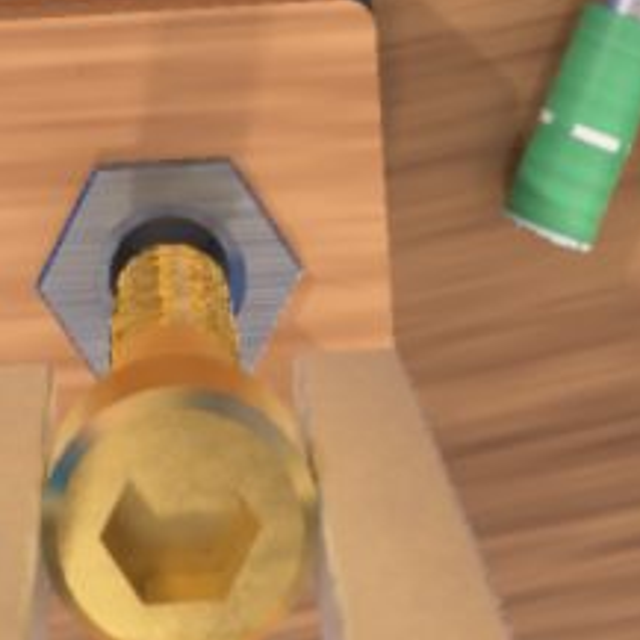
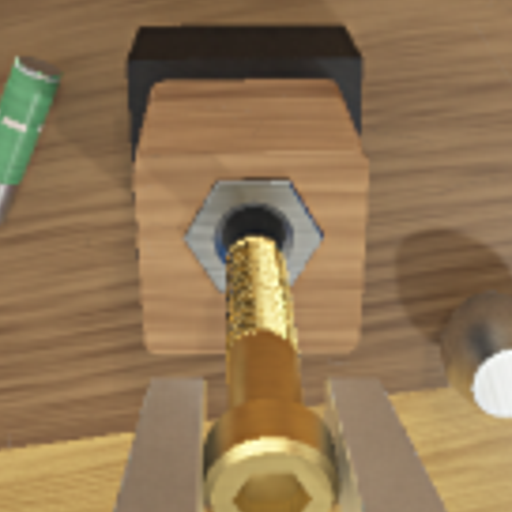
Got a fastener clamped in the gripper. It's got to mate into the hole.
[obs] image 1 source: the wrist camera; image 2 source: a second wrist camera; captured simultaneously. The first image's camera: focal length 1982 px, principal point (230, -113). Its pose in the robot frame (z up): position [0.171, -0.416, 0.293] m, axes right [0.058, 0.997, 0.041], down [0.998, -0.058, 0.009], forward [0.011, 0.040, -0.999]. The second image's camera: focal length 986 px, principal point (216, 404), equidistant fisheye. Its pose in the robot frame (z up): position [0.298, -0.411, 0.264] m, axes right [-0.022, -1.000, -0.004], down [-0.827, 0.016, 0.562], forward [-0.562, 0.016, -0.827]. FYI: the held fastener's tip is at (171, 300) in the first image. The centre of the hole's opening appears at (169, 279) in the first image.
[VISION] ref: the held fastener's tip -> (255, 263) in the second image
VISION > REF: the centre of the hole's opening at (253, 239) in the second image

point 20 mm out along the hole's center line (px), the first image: (171, 322)
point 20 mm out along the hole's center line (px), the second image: (257, 284)
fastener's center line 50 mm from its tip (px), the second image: (265, 410)
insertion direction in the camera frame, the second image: [0.00, -0.56, 0.83]
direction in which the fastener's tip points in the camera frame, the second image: [0.00, -0.56, 0.83]
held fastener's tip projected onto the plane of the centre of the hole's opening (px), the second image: (253, 240)
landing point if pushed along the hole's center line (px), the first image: (170, 278)
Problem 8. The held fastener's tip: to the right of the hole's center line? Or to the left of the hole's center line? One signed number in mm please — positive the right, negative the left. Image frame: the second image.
0.0
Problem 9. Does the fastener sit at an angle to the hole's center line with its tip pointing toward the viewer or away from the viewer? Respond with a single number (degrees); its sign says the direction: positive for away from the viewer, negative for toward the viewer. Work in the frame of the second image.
0
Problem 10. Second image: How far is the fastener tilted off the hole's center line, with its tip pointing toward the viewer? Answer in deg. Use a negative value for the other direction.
0
